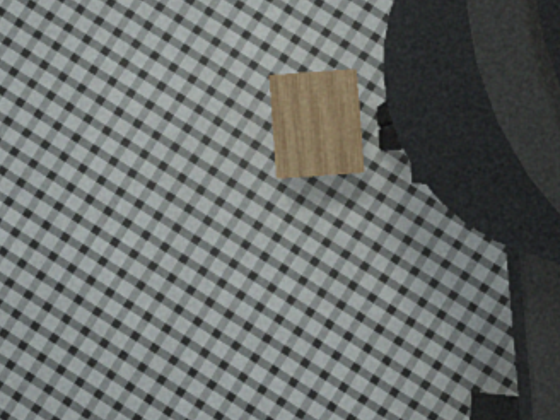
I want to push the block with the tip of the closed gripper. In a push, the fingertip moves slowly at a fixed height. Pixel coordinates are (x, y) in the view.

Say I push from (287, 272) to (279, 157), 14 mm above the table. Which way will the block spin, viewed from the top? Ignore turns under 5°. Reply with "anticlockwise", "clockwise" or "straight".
clockwise
